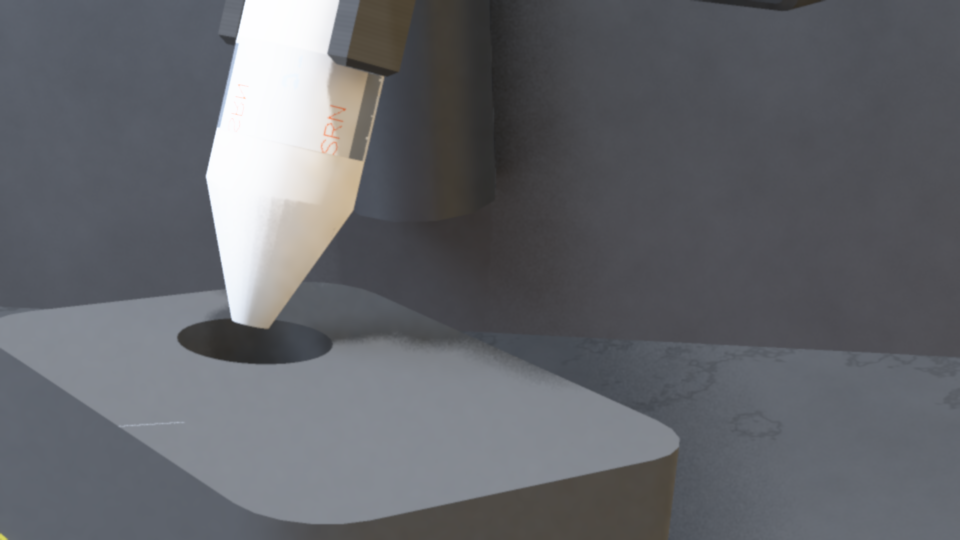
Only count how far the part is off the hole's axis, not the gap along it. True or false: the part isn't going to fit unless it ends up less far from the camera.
True
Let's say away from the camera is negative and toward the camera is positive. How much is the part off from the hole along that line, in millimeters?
-1.0 mm
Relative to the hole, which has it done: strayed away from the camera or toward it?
away
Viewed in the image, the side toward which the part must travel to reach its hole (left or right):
Right
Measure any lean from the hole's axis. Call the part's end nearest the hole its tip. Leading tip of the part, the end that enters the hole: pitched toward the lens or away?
Toward the lens
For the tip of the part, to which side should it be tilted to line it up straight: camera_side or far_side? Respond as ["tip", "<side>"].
["tip", "far_side"]
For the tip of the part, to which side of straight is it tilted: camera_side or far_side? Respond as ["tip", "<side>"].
["tip", "camera_side"]
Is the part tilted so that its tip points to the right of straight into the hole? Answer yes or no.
no
